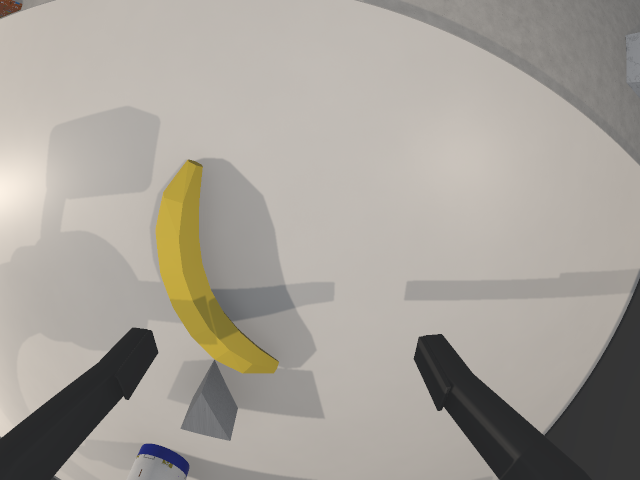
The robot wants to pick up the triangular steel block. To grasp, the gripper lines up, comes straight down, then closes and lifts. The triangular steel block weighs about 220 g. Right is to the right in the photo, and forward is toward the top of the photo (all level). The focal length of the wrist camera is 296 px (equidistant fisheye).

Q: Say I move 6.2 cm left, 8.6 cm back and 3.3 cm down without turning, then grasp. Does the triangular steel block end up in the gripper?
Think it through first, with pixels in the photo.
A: Open fingertips: (135, 402) and (281, 422)
Their height above the table: 2.8 cm
Way in: clear.
The fingers overlap it by 0.4 cm from their tips.
Width at the pads: 2.6 cm
Once gripped, the pads press on it about 20° from head-on.
Weight: about 220 g
Center of mass: (209, 405), 0.3 cm horizontally from the middle of where it's gripped
The pads can hold that.
Answer: Yes
